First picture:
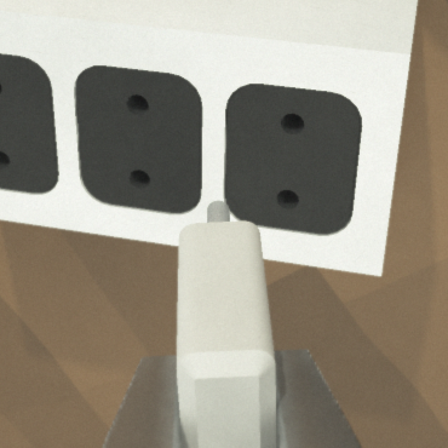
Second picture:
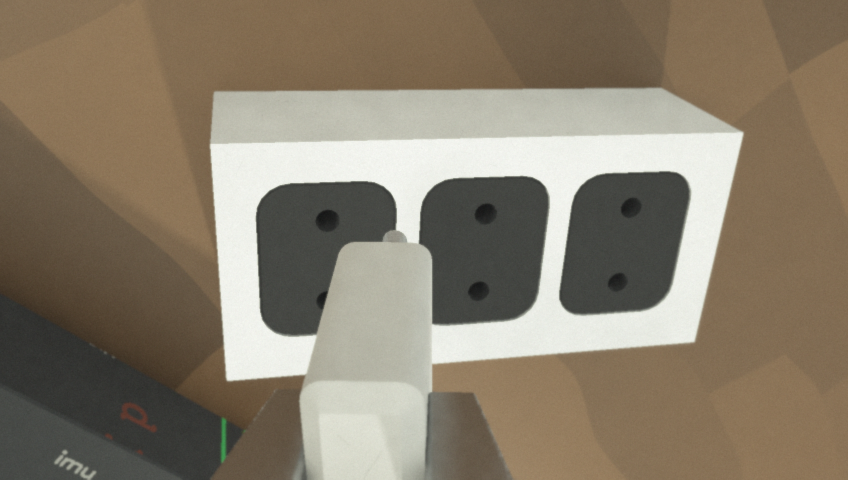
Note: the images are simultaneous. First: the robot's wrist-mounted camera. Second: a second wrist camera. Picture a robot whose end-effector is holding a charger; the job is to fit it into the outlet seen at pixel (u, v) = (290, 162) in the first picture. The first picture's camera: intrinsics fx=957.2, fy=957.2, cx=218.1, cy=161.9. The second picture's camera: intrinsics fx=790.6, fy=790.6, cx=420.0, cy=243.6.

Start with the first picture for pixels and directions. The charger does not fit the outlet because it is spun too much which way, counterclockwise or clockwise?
counterclockwise

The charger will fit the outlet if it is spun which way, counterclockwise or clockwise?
clockwise

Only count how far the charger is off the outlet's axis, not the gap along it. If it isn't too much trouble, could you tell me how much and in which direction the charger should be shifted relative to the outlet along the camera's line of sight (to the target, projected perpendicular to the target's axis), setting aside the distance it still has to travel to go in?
9 mm toward the camera

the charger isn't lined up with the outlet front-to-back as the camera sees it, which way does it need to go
forward, toward the camera

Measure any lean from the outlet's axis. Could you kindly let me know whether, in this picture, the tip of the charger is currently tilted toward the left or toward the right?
The tip is tilted toward the left.

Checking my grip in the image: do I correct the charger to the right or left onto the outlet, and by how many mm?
Right, 8 mm

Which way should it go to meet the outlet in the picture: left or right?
Right

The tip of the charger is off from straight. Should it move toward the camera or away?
toward
